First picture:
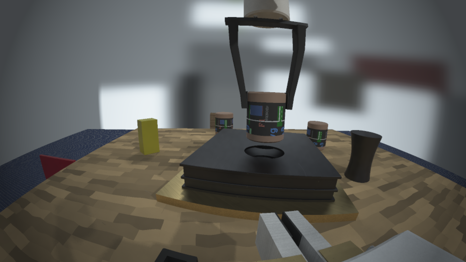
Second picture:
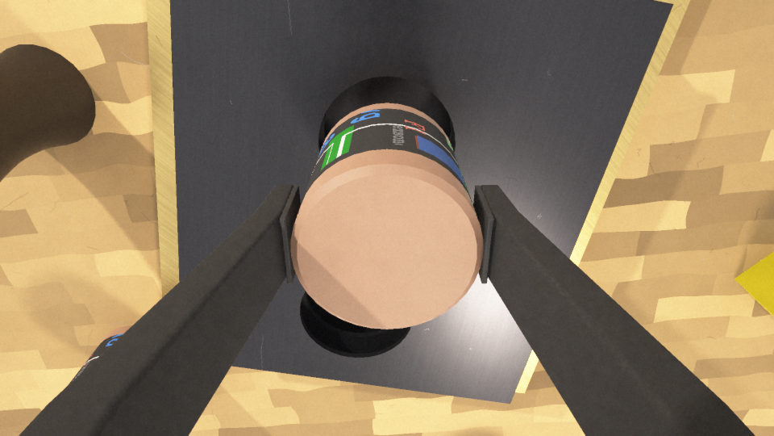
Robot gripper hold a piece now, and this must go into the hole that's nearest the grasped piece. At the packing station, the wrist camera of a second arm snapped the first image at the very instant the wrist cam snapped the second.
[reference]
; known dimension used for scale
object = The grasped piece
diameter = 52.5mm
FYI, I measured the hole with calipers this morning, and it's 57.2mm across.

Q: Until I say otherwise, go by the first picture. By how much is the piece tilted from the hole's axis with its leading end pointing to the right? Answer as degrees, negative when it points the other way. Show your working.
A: Leading end at (264, 138)
50 mm back along its center line: (266, 102)
If it were straight, that would be at (266, 102)
The difference has a component of 0.5 px to the left
At about 0.74 px/mm, that's 0.5 / 0.74 = 0.7 mm
Its back end leans asin(0.7 / 50) = 1° that way, so its leading end points to the right
Answer: 1

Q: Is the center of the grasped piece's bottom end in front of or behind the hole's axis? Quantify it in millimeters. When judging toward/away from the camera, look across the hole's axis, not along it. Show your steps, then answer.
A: The first picture: leading end at (264, 138), hole at (264, 151)
The second picture: leading end at (386, 169), hole at (386, 146)
Let g be the gap along the axis, d the offset away from the first picture's camera, and s the offset to the right in the first picture
s ≈ -0.8 mm
In the first picture it looks 18.3 mm out along the axis: 0.95 g + 0.32 d = 18.3
In the second picture it looks 8.8 mm out along the axis: 0.33 g + 0.94 d - 0.13 s = 8.8
Solving: g = 18.3 mm, d = 2.8 mm
Answer: behind, 2.8 mm

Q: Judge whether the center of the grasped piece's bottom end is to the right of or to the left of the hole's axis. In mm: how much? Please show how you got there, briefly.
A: Leading end at (264, 138), hole at (264, 151)
Gap along the axis ≈ 18.4 mm
Pushed straight in, it lands at (263, 150)
Its miss has a component of 0.6 px to the left
Scale that way ≈ 0.7 px/mm
Offset = 0.6 / 0.7 = 0.9 mm
Answer: left, 0.9 mm

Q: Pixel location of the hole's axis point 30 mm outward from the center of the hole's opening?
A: (265, 130)

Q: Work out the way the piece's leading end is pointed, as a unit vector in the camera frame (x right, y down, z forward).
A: [-0.01, 0.98, 0.20]

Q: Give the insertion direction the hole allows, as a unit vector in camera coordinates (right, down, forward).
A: [-0.03, 0.98, 0.20]

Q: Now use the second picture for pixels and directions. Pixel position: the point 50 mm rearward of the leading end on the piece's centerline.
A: (386, 232)

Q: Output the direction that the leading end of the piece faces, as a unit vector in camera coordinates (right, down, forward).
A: [0.00, -0.46, 0.89]

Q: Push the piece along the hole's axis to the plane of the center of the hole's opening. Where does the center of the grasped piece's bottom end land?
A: (387, 153)
